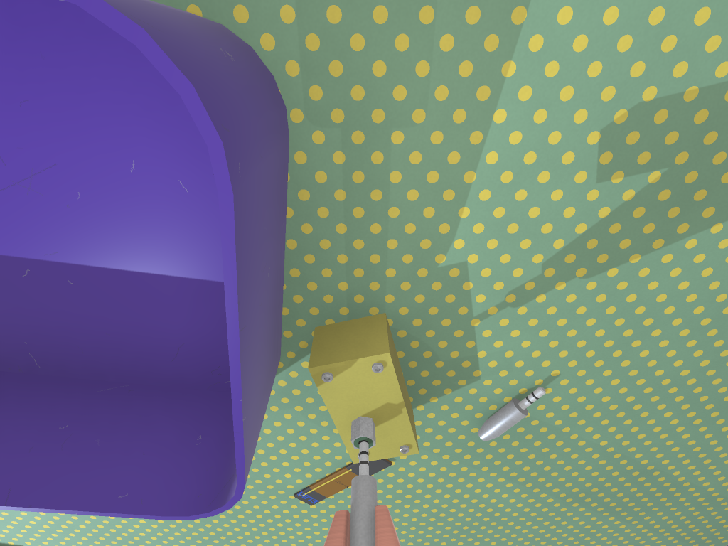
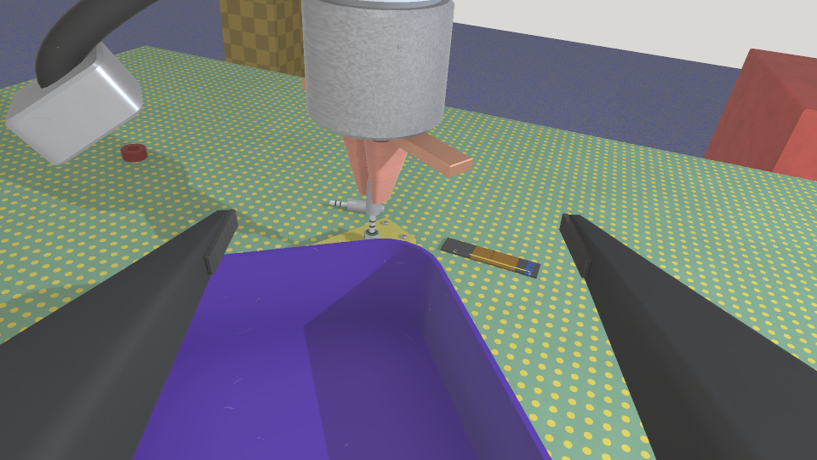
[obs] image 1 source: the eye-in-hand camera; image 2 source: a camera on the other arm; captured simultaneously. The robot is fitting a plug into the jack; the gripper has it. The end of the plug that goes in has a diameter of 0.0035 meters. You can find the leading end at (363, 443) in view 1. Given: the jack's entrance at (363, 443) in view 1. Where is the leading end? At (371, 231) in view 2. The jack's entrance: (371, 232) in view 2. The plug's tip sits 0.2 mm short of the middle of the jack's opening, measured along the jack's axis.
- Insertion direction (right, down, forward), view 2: [-0.08, 0.84, 0.54]
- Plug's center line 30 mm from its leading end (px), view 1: (364, 536)
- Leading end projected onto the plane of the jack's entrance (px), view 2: (371, 232)
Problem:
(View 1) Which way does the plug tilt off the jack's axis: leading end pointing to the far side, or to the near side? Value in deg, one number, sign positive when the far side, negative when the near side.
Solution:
0
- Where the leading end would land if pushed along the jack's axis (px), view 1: (363, 443)
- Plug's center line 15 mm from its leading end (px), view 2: (373, 210)
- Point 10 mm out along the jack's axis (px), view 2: (372, 217)
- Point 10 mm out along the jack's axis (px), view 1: (363, 469)
